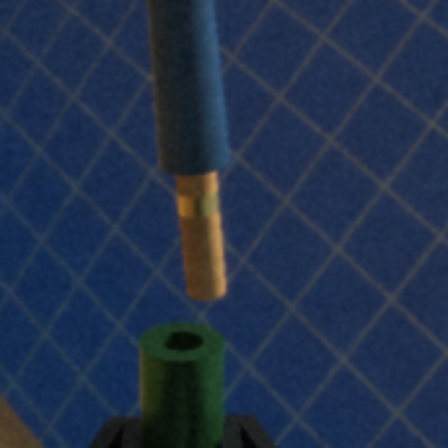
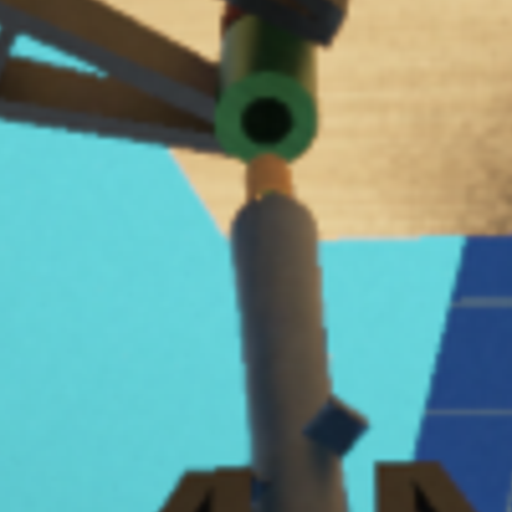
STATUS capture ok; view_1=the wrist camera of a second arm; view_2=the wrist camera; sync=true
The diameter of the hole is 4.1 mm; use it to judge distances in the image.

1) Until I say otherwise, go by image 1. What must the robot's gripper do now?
Tilt the held fitting's rear end 5 degrees right, pivoting on its tip. Move the held fitting 2.3 mm left and 1.3 mm towards the camera. Then guide it straight in.
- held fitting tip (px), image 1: (206, 293)
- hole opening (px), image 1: (181, 341)
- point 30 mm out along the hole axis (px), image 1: (182, 26)
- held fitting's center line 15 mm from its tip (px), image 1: (192, 141)
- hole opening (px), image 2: (266, 121)
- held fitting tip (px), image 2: (267, 176)
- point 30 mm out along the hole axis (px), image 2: (265, 298)
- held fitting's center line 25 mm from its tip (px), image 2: (279, 300)
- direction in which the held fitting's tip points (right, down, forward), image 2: [-0.08, -0.44, 0.89]
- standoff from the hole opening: 4.4 mm
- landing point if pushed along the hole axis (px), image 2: (267, 153)
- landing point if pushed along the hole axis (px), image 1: (206, 334)
